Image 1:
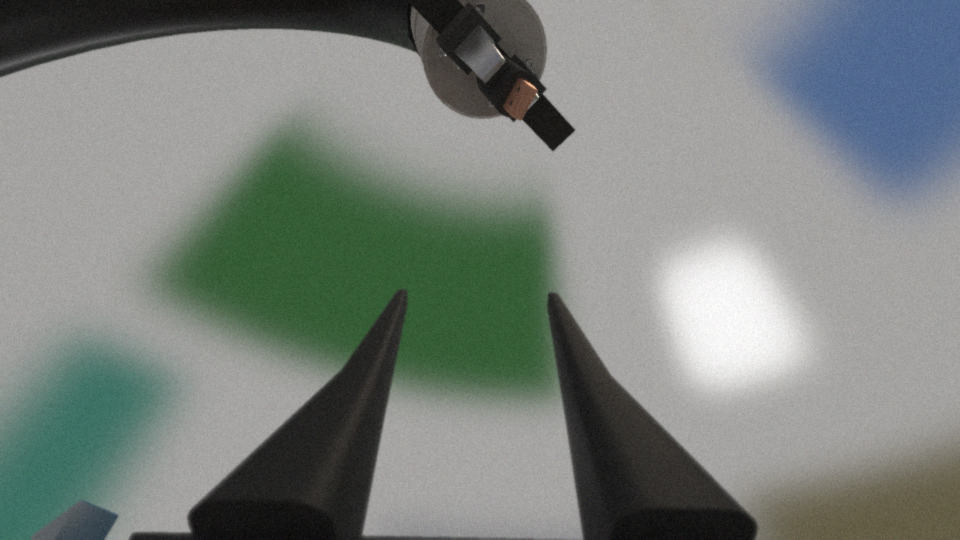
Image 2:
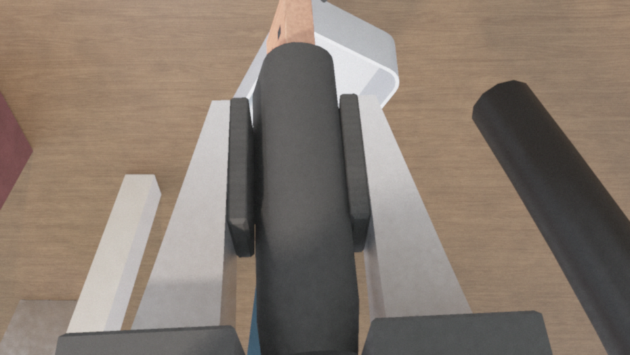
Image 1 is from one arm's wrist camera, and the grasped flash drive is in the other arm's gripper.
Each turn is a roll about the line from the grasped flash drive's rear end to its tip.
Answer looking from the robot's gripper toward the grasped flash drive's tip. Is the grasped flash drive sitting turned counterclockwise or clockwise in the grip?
Clockwise

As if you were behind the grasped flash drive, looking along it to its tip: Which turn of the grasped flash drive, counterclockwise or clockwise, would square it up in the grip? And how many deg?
Counterclockwise, 16°

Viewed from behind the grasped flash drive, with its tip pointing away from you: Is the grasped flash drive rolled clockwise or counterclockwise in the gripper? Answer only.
Clockwise

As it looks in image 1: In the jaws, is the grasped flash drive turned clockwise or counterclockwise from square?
Counterclockwise
